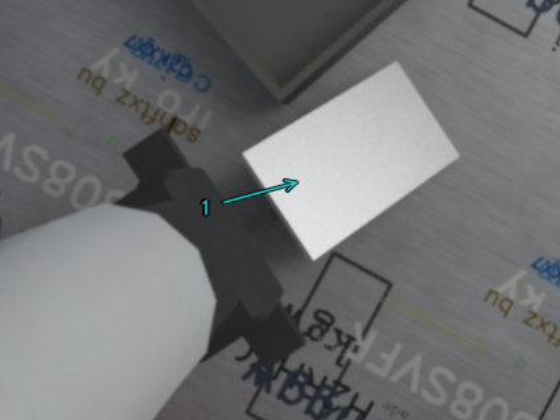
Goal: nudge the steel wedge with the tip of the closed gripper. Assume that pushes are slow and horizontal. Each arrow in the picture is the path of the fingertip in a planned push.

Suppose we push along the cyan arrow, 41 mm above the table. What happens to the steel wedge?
It slides along with almost no turn.
